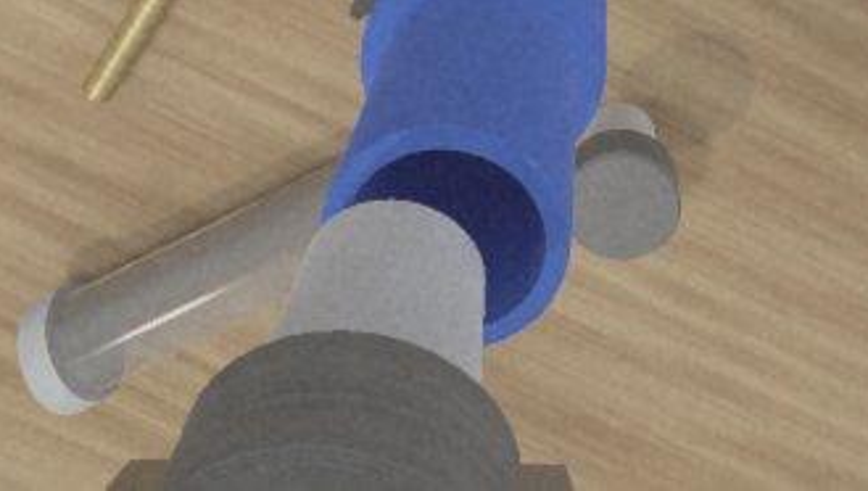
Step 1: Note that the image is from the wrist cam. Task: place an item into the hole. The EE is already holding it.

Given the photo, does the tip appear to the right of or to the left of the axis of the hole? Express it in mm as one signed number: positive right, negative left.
-4.6

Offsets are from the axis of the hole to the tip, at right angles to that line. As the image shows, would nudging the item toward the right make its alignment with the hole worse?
No

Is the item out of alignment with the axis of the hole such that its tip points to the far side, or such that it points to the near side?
near side

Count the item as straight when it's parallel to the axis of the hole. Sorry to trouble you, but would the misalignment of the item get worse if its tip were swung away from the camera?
No

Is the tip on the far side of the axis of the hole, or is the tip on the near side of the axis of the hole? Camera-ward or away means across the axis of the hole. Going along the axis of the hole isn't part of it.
far side

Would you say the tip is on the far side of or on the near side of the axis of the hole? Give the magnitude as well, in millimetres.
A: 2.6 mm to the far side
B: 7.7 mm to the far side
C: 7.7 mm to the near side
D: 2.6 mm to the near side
A

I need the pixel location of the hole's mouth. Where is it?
(444, 242)

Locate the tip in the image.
(394, 276)

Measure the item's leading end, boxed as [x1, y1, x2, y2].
[304, 199, 484, 349]

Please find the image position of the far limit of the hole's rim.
(423, 328)

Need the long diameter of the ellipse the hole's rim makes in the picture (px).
203 px

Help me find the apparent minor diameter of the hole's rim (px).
180 px

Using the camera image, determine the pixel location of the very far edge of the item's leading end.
(377, 347)

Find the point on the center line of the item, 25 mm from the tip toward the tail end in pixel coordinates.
(351, 465)

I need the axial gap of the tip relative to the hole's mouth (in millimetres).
4.5 mm

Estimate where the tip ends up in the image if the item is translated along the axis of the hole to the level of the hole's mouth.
(400, 252)
